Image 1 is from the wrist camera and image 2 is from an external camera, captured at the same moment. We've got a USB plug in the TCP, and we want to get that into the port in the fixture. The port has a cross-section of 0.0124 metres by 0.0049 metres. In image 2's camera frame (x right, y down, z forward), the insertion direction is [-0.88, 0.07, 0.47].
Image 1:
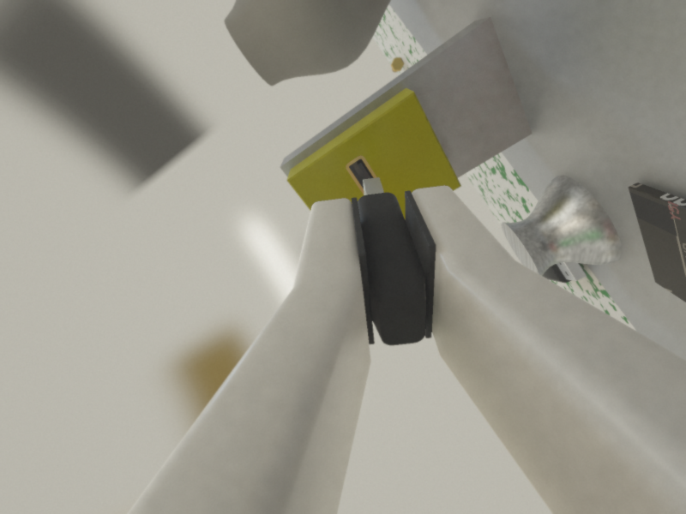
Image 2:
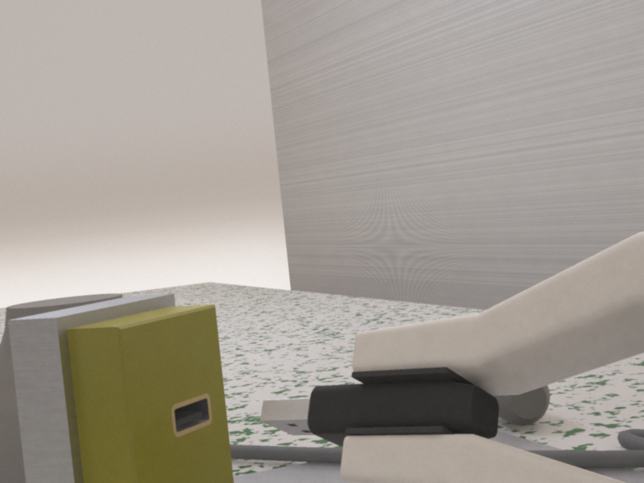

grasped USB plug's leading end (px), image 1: (372, 198)
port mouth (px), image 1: (364, 177)
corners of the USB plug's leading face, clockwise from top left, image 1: (362, 179), (379, 176), (381, 216), (366, 218)
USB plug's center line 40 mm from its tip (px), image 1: (396, 296)
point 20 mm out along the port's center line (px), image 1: (371, 200)
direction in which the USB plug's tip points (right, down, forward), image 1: [-0.04, -0.58, 0.81]
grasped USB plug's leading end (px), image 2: (277, 417)
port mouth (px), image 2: (192, 414)
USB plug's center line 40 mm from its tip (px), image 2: (454, 412)
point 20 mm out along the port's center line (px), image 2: (273, 414)
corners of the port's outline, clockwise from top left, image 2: (173, 409), (207, 397), (209, 419), (176, 432)
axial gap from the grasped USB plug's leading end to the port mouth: 20.7 mm
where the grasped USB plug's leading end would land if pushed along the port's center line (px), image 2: (193, 417)
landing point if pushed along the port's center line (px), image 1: (365, 175)
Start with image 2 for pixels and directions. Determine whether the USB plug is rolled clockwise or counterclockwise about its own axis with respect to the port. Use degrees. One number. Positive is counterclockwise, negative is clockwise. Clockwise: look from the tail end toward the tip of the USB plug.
-26.7
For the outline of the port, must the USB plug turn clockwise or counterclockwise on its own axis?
counterclockwise
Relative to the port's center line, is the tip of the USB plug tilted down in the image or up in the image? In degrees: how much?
down, 1.4 degrees
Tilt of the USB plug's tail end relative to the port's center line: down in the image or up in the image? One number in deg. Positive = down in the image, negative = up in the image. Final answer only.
-1.4
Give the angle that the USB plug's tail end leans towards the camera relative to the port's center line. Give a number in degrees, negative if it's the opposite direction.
4.3
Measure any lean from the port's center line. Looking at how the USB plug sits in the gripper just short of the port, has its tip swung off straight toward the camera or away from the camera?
Its tip has swung 4.3° away from the camera.
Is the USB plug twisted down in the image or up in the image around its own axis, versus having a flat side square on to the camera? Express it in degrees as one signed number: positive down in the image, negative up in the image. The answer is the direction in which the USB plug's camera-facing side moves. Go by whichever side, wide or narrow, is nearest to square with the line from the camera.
-15.3
